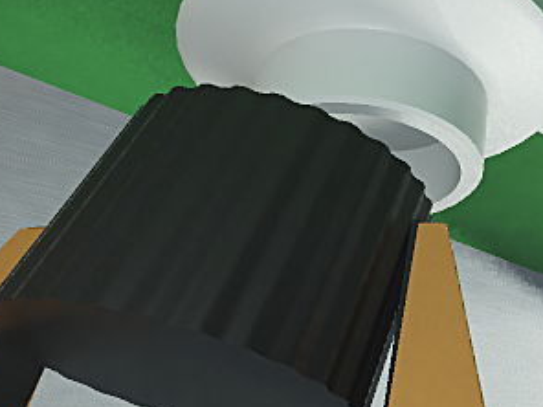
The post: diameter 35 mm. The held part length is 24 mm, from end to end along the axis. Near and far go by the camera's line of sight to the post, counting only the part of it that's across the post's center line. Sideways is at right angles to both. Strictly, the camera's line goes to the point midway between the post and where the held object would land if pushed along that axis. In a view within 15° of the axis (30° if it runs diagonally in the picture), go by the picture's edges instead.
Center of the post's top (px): (360, 168)
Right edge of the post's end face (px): (473, 186)
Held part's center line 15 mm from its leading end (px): (226, 295)
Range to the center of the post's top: 10.4 cm
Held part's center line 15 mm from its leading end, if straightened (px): (251, 299)
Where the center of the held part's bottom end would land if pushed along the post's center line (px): (297, 147)
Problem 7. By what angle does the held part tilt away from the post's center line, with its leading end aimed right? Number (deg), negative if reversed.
10.7
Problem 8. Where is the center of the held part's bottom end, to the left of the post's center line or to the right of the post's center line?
Left
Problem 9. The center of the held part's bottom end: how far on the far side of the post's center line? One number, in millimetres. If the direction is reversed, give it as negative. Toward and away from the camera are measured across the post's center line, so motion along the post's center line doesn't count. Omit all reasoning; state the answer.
-3
